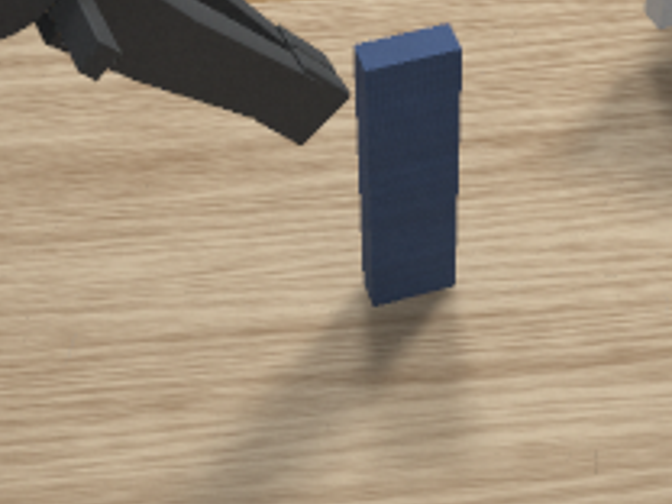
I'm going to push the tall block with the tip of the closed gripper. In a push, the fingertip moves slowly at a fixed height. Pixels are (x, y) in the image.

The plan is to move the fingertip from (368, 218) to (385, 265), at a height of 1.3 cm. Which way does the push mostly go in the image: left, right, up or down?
down

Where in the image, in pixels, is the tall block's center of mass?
(408, 175)

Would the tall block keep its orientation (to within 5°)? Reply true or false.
false
